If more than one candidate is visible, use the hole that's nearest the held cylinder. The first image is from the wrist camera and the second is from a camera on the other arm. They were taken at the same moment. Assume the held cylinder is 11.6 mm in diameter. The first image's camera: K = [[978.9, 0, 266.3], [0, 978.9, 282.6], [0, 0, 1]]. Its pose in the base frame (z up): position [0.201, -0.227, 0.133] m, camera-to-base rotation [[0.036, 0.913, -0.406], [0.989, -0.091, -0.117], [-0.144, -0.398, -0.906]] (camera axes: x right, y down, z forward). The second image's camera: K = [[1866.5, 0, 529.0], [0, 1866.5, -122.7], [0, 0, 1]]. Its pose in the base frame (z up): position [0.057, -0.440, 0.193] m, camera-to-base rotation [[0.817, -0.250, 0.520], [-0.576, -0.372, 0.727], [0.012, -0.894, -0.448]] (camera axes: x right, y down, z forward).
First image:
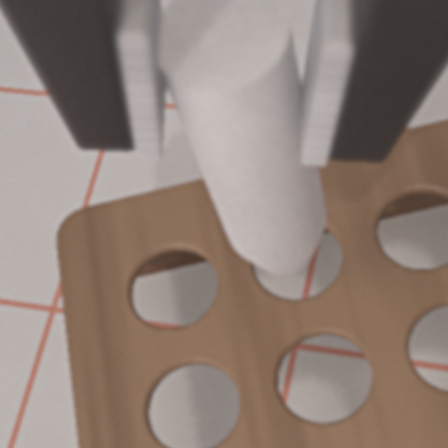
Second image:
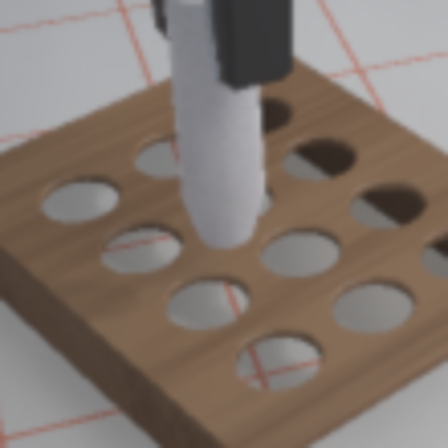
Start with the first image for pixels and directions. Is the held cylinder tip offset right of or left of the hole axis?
left
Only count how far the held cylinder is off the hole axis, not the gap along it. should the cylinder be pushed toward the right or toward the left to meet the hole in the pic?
toward the right
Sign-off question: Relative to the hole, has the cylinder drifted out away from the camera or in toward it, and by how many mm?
In toward the camera, 3.5 mm
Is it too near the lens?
Yes
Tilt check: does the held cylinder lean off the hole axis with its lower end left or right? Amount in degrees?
0.0°
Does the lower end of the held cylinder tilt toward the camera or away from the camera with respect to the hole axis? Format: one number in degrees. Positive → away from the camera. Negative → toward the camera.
0.0
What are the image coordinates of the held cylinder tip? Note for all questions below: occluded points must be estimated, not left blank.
(283, 245)
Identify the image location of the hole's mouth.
(297, 256)
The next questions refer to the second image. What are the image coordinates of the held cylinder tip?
(226, 231)
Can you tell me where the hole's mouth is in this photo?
(206, 300)
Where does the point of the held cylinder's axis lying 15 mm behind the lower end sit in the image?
(219, 144)
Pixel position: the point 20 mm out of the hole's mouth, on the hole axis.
(197, 187)
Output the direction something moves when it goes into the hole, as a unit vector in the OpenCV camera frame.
[-0.01, 0.89, 0.45]
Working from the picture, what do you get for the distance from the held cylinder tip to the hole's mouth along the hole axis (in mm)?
11.1
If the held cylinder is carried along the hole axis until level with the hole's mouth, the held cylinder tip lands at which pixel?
(231, 292)
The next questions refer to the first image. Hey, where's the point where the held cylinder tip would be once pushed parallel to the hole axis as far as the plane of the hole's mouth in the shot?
(294, 282)
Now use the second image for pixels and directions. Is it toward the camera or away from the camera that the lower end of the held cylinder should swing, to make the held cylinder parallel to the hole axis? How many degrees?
0.0°
